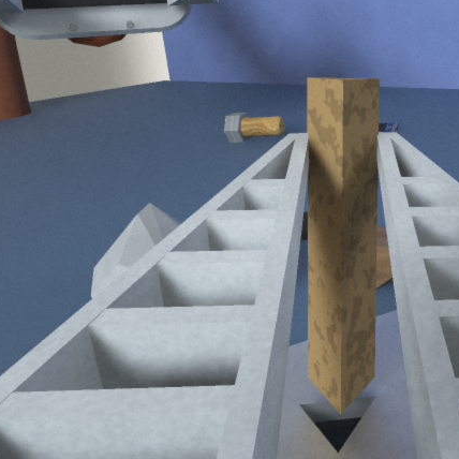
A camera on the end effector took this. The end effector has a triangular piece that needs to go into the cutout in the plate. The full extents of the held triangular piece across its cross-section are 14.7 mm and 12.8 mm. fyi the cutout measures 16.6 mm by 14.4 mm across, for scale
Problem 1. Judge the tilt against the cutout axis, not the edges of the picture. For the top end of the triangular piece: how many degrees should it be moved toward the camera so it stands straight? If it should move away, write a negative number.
+4°

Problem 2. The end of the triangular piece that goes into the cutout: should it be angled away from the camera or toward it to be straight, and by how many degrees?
Away from the camera, 4°

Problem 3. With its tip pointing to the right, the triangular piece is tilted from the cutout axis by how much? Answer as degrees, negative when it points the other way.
-6

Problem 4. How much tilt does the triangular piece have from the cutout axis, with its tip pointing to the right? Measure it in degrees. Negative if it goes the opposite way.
-6

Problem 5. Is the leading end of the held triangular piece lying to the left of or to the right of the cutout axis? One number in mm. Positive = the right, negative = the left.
1

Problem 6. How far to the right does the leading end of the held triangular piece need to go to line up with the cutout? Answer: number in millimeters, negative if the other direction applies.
-1

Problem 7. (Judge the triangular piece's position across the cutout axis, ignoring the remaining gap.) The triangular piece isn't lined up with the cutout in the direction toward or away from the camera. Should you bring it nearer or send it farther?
Nearer
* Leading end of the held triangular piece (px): (341, 388)
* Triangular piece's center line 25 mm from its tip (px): (342, 276)
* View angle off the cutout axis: 50 deg
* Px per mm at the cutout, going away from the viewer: 3.5
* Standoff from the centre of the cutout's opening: 3 mm
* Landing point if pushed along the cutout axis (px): (342, 400)
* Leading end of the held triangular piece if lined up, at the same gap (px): (336, 404)
